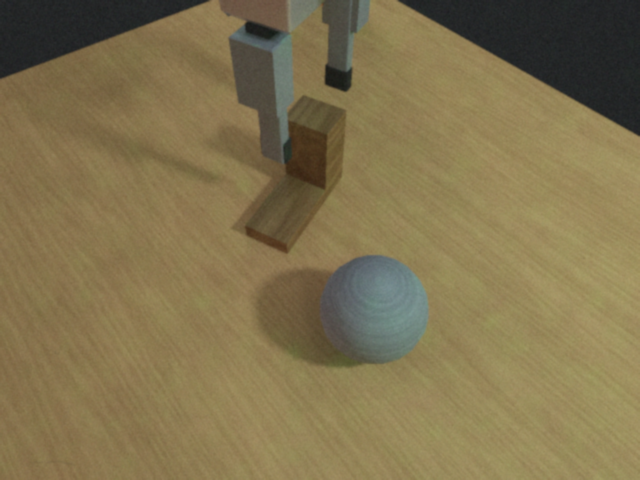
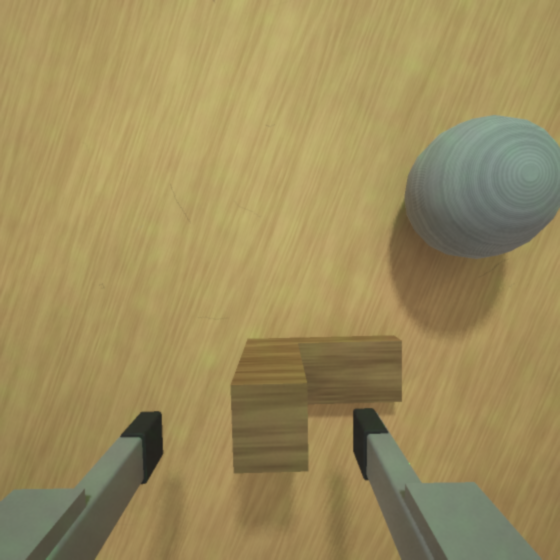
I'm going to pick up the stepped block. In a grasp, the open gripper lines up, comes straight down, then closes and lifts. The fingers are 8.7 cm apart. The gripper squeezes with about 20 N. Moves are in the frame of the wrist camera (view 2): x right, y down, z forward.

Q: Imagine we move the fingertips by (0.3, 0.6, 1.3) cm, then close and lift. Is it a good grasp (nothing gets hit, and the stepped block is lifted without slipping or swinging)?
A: Yes.

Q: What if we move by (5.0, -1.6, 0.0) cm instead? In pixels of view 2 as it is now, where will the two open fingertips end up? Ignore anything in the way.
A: (272, 398) and (462, 395)

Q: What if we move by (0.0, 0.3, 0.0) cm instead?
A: (162, 440) and (352, 437)
